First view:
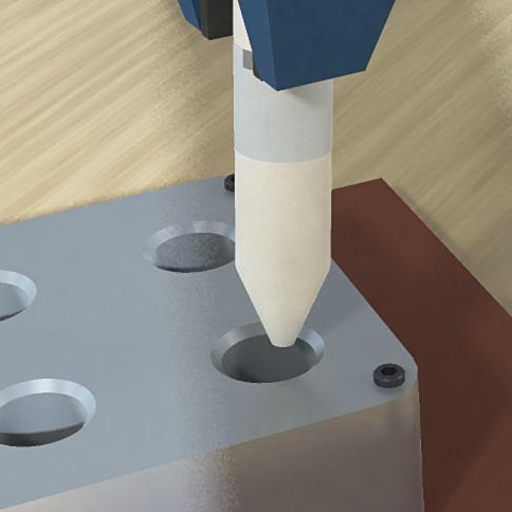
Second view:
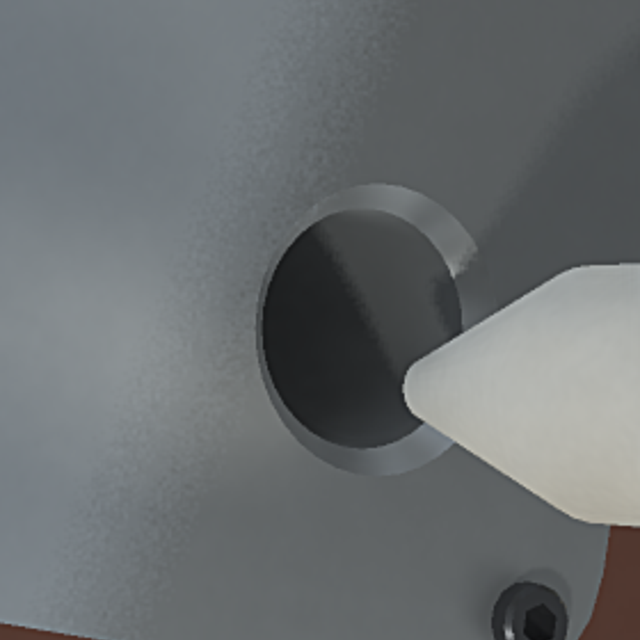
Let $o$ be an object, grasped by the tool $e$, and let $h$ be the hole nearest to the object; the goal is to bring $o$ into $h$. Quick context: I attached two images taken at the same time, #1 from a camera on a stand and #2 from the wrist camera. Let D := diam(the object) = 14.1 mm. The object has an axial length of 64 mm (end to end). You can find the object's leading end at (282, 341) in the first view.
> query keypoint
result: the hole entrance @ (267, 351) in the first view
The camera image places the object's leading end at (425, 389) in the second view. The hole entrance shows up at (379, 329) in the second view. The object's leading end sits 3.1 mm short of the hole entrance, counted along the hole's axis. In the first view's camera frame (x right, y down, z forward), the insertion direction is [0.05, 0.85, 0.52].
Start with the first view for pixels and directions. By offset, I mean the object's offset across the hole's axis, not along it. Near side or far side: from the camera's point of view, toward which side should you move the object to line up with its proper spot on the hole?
Far side

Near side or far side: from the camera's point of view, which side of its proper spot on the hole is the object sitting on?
Near side

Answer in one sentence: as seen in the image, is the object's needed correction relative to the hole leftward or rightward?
Its needed correction is leftward.

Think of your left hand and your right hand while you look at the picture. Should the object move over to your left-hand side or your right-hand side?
It should move over to the left-hand side.

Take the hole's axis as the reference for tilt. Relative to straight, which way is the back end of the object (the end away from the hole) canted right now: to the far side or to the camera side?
Far side

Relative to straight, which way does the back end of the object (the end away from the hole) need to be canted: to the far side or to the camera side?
Camera side

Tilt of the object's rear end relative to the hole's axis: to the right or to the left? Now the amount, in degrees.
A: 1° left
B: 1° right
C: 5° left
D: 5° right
D
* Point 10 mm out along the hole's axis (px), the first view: (262, 295)
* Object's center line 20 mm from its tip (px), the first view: (283, 220)
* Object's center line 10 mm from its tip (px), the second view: (559, 392)
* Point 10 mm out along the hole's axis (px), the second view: (491, 338)
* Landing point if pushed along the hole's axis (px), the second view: (392, 385)
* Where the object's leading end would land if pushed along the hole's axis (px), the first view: (284, 358)

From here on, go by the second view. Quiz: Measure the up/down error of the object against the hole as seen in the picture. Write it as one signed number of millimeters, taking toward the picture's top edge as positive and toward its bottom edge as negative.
-3 mm

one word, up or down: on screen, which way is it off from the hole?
down

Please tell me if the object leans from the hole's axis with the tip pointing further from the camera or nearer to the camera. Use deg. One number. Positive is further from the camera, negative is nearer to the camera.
-7
